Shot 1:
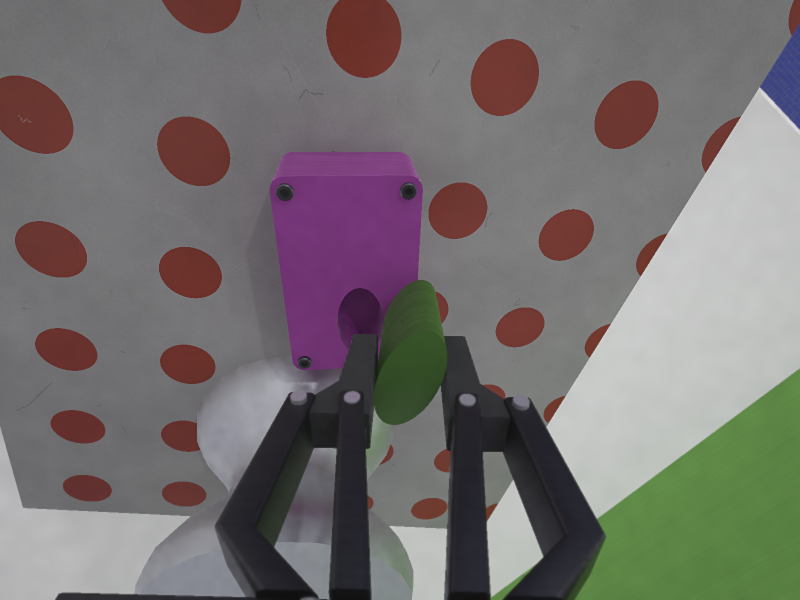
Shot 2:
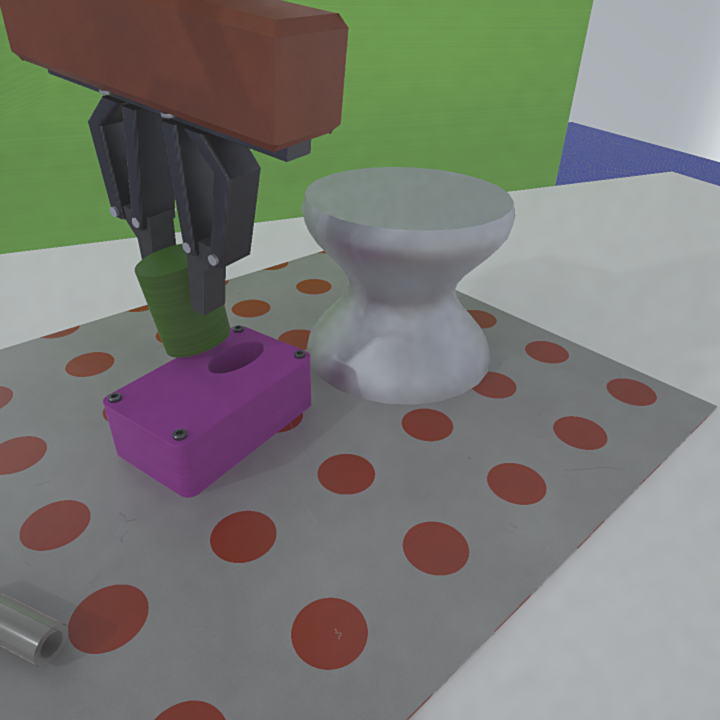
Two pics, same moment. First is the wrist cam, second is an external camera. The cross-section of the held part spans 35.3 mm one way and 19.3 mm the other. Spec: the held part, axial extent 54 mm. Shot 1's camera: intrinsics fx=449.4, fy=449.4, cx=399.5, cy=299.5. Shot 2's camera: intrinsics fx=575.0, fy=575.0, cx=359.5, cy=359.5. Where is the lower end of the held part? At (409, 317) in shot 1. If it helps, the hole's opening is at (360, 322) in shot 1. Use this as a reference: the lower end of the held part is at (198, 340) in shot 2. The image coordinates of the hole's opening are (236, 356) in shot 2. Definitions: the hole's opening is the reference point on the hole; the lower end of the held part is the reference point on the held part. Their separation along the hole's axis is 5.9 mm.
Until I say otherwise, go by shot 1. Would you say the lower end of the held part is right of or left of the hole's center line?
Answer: Right

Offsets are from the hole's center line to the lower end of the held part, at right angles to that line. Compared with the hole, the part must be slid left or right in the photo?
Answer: Left

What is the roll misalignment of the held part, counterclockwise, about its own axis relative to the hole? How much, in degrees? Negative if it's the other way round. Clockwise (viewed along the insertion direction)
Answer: -24

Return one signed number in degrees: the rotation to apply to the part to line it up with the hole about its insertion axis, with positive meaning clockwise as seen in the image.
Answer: -24

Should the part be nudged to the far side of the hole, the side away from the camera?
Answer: Yes

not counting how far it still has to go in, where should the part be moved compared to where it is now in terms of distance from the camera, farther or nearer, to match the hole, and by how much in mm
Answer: farther, 4 mm
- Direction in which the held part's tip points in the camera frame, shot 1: [0.01, -0.33, 0.94]
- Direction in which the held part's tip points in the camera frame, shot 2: [0.01, 0.66, 0.75]
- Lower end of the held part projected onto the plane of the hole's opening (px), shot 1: (407, 309)
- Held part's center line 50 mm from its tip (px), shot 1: (409, 374)

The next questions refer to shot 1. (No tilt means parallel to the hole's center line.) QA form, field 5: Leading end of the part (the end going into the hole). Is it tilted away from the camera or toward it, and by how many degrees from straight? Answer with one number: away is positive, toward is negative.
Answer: 15°

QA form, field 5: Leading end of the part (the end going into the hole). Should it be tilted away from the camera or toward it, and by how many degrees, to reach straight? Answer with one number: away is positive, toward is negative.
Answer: -15°
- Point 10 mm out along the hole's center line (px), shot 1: (361, 336)
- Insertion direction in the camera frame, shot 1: [-0.11, -0.55, 0.83]

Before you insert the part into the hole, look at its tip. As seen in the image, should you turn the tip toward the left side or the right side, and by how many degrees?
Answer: The left side, 6 degrees

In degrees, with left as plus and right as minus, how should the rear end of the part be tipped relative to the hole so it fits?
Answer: -6°
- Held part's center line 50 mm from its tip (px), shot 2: (174, 265)
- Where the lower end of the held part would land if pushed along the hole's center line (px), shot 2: (200, 349)
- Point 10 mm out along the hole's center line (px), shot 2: (234, 340)

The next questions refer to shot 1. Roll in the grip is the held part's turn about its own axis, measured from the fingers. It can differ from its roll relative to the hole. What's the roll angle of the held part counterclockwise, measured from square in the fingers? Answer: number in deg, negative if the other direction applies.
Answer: -24
